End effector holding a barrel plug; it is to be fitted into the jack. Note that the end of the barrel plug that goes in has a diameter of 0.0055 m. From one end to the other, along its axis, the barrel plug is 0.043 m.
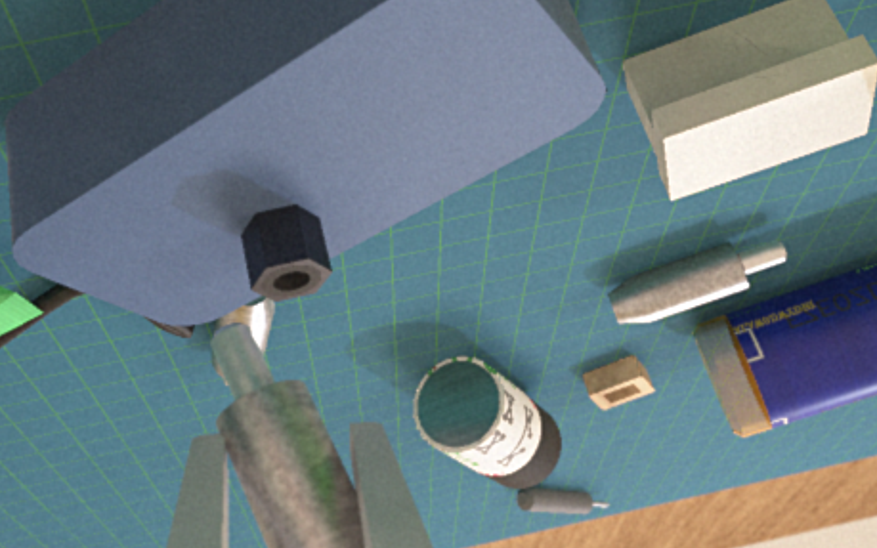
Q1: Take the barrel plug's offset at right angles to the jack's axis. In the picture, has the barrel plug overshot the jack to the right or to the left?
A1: It has overshot to the left.
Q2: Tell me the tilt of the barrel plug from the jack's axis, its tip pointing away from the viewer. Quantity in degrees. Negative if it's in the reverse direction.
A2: -3
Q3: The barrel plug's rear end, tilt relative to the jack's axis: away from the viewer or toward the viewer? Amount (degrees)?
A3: Away, 3°
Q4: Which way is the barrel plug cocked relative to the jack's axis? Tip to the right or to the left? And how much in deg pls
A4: Left, 13°
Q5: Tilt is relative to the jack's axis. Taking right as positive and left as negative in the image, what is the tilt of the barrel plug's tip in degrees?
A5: -13°
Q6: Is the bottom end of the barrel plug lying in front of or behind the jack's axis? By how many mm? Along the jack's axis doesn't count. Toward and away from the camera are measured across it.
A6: In front, 21.8 mm
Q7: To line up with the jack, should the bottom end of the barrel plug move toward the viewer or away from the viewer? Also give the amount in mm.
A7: Away, 21.8 mm
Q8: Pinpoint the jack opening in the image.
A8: [291, 281]
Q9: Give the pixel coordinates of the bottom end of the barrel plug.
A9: [228, 330]
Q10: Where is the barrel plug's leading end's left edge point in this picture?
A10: [214, 336]
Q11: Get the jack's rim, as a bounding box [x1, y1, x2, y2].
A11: [272, 271, 310, 290]
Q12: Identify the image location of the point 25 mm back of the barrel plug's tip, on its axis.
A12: [307, 508]
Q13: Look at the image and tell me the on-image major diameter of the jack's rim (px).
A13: 38 px
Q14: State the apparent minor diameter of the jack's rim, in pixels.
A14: 18 px
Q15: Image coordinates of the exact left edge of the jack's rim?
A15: [273, 284]
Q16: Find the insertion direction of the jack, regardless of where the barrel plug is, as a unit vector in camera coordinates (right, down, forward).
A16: [-0.20, -0.84, 0.51]
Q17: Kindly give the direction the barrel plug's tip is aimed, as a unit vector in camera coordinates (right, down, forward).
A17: [-0.41, -0.80, 0.43]
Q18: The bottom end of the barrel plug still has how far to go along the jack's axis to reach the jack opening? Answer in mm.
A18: 17.4 mm
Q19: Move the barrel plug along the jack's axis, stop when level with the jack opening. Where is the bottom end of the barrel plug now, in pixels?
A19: [208, 218]
